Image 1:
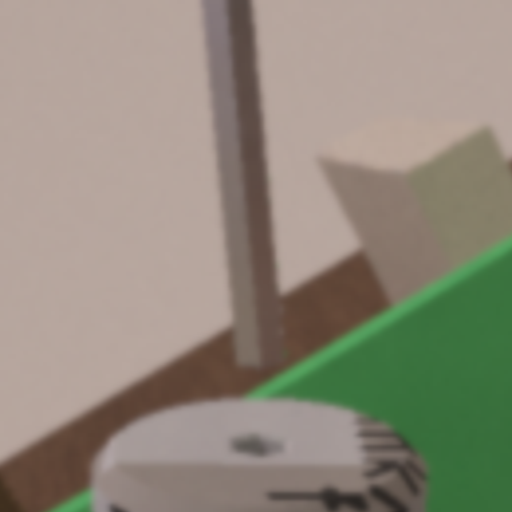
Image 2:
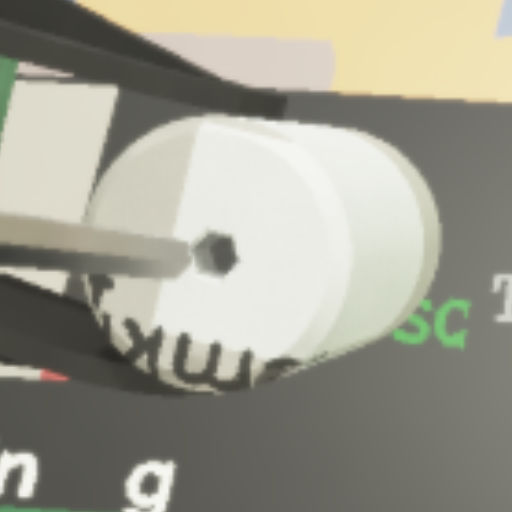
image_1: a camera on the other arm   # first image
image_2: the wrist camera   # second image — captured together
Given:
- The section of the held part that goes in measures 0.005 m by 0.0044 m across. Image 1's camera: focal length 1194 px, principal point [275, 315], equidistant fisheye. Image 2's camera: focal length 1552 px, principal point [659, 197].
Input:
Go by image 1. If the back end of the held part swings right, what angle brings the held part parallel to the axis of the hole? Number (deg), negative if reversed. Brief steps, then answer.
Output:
Tip at [261, 360]
30 mm back along its center line: [229, 29]
If it were straight, that would be at [264, 27]
The difference has a component of 34.1 px left
At about 11.56 px/mm, that's 34.1 / 11.56 = 2.9 mm
Its back end leans asin(2.9 / 30) = 6° that way, so its tip points right
Answer: 6

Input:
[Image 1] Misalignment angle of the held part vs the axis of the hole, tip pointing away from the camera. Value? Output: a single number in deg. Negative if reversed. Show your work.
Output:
If it were straight, the held part would be seen about 73° from end-on
It's seen about 73° from end-on
Its back end leans 73 - 73 = 0°
Answer: 0
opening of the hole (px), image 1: [260, 444]
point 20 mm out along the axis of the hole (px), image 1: [261, 235]
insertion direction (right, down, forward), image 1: [-0.01, 0.97, 0.25]
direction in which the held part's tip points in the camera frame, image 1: [0.09, 0.96, 0.26]
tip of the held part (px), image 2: [171, 258]
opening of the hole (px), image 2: [213, 256]
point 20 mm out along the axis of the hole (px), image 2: [138, 266]
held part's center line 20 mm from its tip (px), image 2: [89, 248]
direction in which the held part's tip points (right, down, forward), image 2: [0.07, 0.08, 0.99]
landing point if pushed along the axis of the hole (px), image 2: [202, 254]
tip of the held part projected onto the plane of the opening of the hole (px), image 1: [260, 449]

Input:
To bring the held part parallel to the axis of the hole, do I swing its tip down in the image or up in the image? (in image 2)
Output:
up
